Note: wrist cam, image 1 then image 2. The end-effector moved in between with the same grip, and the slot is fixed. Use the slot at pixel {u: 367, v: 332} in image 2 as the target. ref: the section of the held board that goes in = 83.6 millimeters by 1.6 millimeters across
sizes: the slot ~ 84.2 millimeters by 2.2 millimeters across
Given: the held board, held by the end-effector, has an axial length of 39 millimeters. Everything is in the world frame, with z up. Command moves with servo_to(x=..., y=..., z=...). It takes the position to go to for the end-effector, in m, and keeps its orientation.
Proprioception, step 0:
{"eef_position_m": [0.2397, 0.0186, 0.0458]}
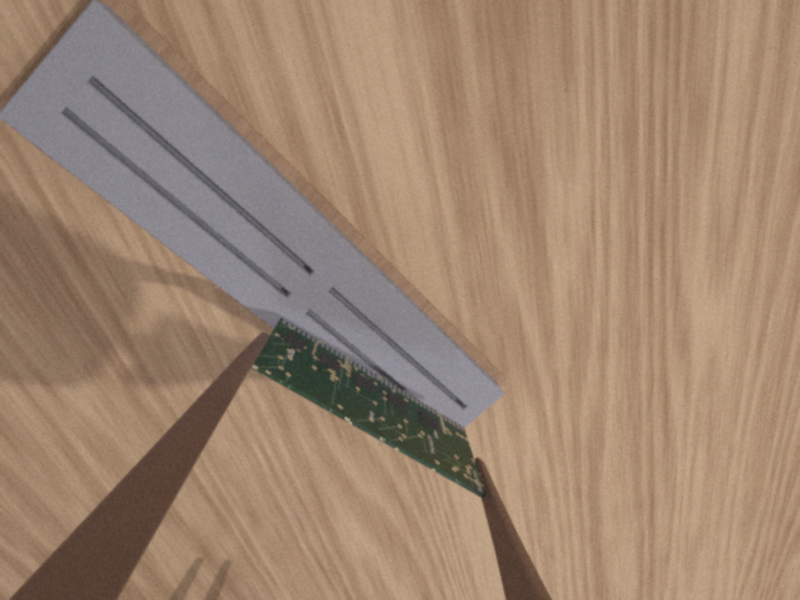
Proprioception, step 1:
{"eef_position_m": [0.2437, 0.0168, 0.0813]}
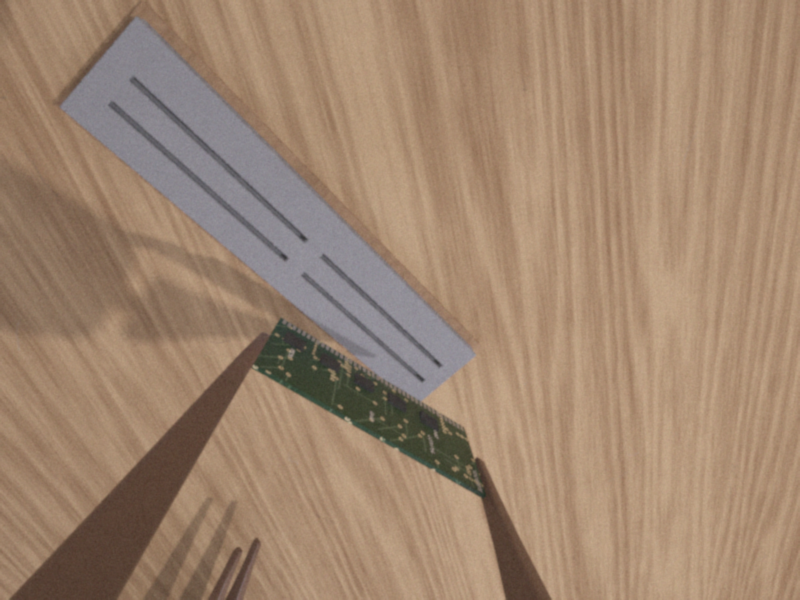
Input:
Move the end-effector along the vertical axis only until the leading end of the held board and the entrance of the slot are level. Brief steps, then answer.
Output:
Now at [0.2437, 0.0168, 0.0813]
Move by [0.0000, 0.0000, -0.0474]
x: 0.2437 + 0.0000 = 0.2437
y: 0.0168 + 0.0000 = 0.0168
z: 0.0813 - 0.0474 = 0.0339
Answer: servo_to(x=0.2437, y=0.0168, z=0.0339)

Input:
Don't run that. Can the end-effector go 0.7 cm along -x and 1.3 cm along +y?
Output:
servo_to(x=0.2367, y=0.0298, z=0.0813)

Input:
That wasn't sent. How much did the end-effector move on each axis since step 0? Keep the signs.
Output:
[0.0040, -0.0018, 0.0355]
